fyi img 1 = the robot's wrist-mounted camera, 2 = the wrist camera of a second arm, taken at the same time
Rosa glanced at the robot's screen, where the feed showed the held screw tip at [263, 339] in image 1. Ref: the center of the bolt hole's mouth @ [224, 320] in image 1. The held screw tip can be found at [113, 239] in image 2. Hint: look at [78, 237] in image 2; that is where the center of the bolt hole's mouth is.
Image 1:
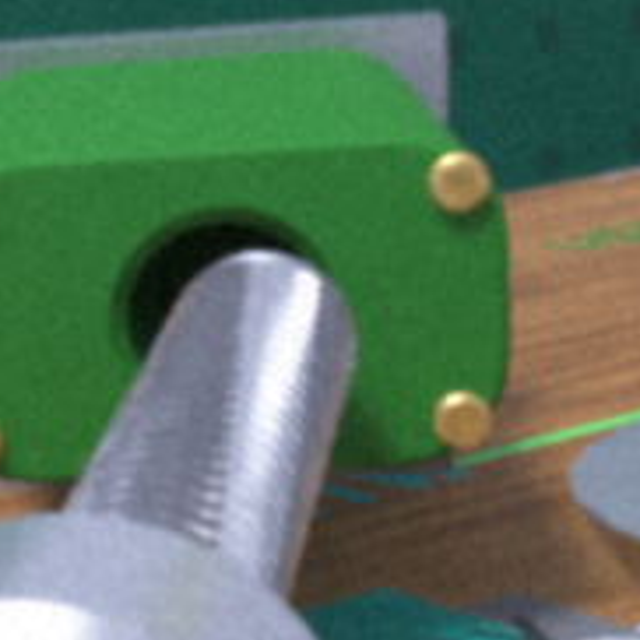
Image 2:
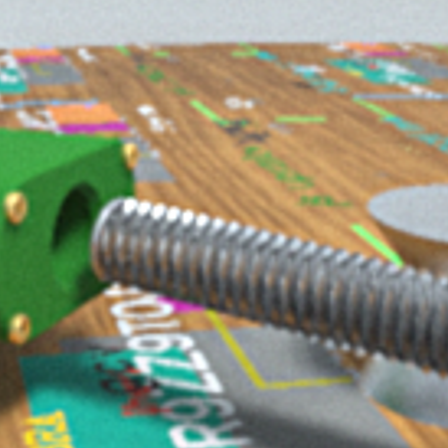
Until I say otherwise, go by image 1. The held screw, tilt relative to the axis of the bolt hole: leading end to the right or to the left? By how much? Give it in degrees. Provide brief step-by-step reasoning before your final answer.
Leading end at [263, 339]
50 mm back along its center line: [200, 491]
If it were straight, that would be at [296, 466]
The difference has a component of 93.8 px to the left
At about 11.51 px/mm, that's 93.8 / 11.51 = 8.1 mm
Its back end leans asin(8.1 / 50) = 9° that way, so its leading end points to the right
Answer: right, 9°
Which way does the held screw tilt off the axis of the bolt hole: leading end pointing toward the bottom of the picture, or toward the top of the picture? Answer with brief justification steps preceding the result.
Leading end at [263, 339]
50 mm back along its center line: [200, 491]
If it were straight, that would be at [296, 466]
The difference has a component of 30.8 px toward the bottom of the picture
At about 10.91 px/mm, that's 30.8 / 10.91 = 2.8 mm
Its back end leans asin(2.8 / 50) = 3° that way, so its leading end points toward the top of the picture
Answer: up
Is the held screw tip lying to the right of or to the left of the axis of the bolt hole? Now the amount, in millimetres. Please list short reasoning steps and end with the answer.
Leading end at [263, 339], bolt hole at [224, 320]
Gap along the axis ≈ 6.9 mm
Pushed straight in, it lands at [259, 324]
Its miss has a component of 35.5 px to the right
Scale that way ≈ 9.32 px/mm
Offset = 35.5 / 9.32 = 3.8 mm
Answer: right, 3.8 mm
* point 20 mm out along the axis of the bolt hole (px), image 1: [232, 363]
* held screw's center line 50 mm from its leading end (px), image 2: [311, 290]
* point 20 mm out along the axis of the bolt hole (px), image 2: [159, 248]
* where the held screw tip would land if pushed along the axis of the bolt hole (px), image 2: [86, 236]
